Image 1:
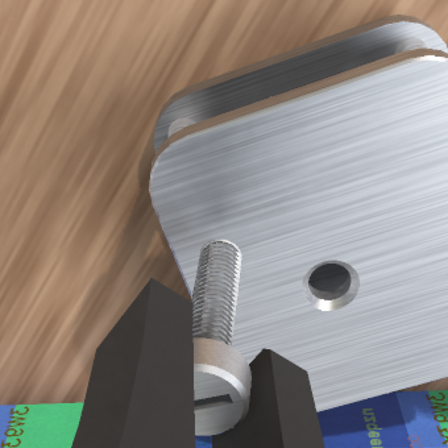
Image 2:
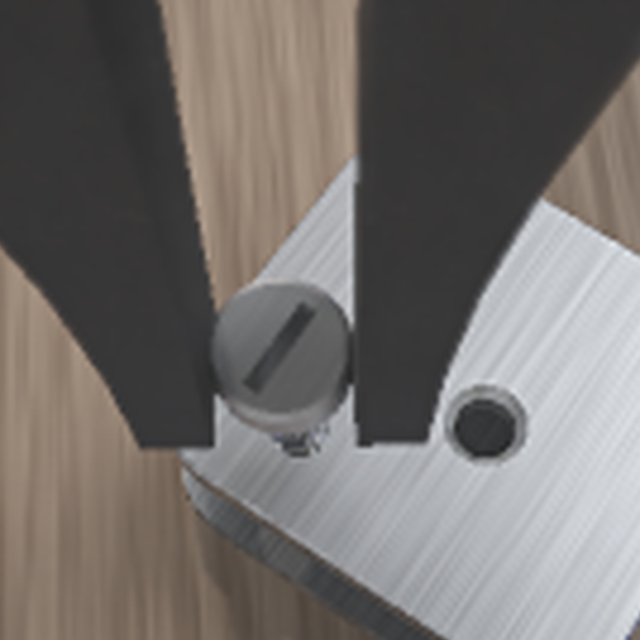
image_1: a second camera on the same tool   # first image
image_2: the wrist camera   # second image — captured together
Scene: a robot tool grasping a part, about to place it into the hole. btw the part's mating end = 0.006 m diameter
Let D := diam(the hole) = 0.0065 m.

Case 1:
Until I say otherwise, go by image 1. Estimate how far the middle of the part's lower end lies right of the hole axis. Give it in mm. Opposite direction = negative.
-14.9

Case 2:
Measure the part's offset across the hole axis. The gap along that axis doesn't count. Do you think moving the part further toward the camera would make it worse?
Yes

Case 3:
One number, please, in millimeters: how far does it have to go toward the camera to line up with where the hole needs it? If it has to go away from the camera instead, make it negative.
-11.7 mm

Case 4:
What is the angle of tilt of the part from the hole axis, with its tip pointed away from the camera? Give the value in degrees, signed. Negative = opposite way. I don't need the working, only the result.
-5

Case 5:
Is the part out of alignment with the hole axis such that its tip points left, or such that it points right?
Right

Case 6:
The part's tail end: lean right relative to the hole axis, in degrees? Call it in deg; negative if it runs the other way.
-7
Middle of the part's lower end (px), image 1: (221, 255)
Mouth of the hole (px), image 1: (330, 285)
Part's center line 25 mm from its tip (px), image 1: (202, 377)
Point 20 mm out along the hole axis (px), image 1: (349, 362)
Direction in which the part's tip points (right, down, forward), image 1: [0.11, -0.67, 0.74]
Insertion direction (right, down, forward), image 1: [0.00, -0.58, 0.81]
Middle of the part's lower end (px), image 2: (299, 427)
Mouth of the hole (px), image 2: (486, 424)
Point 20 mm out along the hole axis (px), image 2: (507, 344)
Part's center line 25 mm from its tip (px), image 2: (283, 362)
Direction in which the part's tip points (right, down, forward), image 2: [-0.03, 0.24, 0.97]
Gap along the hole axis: 6.7 mm
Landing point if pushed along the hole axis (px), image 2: (301, 451)
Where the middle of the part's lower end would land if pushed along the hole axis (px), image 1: (220, 233)

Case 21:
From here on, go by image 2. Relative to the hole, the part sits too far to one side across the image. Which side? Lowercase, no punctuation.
left

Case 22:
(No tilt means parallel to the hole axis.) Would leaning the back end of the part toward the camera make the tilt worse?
Yes

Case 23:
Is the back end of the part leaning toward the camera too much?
Yes
